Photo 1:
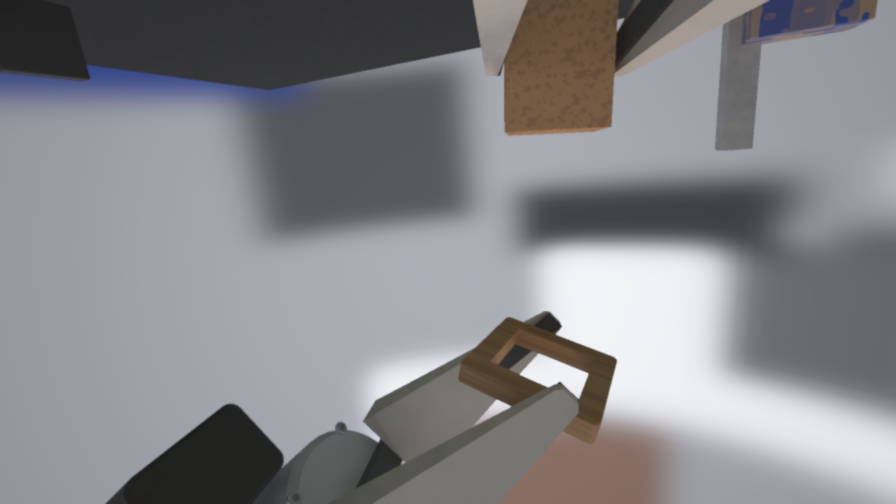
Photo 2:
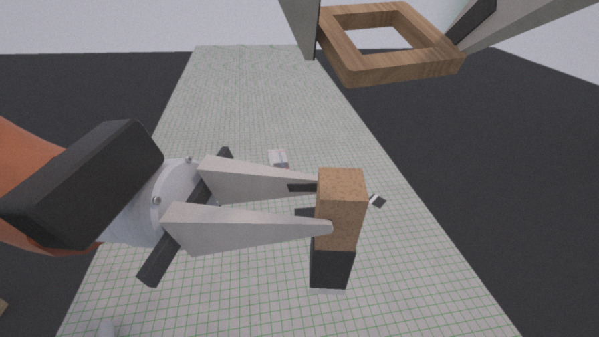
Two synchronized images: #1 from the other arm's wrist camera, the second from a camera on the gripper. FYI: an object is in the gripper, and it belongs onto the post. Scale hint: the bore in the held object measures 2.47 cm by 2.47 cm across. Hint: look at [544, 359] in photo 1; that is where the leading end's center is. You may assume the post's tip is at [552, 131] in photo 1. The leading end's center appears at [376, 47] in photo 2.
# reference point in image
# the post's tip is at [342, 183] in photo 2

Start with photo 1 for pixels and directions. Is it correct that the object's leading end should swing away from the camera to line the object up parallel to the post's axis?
yes
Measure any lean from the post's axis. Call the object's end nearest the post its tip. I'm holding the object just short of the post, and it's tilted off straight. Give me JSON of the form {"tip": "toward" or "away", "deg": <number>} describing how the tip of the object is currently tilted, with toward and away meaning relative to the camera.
{"tip": "toward", "deg": 2}
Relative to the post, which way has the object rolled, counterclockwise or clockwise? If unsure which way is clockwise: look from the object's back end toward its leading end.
counterclockwise
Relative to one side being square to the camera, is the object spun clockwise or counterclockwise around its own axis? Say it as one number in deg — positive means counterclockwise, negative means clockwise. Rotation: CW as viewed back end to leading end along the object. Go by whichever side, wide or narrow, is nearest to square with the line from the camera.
8
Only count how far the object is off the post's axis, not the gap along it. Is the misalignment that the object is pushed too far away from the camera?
Yes
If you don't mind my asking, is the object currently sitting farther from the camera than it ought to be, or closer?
farther
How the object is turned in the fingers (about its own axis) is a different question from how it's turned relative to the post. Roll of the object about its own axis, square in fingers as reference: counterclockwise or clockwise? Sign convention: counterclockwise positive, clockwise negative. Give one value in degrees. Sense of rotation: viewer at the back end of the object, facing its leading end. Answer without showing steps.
18
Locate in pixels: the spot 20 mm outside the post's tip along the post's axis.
[551, 212]
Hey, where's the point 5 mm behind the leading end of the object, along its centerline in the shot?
[540, 374]
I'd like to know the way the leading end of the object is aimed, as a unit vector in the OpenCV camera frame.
[0.16, -0.94, -0.31]
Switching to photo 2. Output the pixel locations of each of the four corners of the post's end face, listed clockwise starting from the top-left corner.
[318, 167], [362, 168], [369, 201], [319, 199]
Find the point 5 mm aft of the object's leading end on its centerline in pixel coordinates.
[381, 32]
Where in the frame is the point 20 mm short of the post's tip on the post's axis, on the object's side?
[348, 150]
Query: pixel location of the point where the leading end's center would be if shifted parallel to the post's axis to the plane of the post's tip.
[349, 184]
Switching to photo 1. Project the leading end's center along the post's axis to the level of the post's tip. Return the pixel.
[548, 132]
